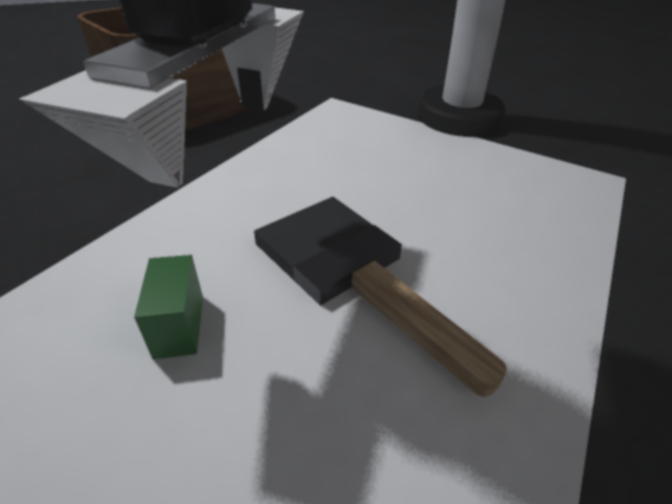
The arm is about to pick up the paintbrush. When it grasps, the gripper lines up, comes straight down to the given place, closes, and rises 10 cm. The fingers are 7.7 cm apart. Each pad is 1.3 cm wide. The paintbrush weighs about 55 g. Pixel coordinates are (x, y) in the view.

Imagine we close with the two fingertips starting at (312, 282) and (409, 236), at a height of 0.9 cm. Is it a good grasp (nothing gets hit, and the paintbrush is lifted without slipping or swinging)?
No.
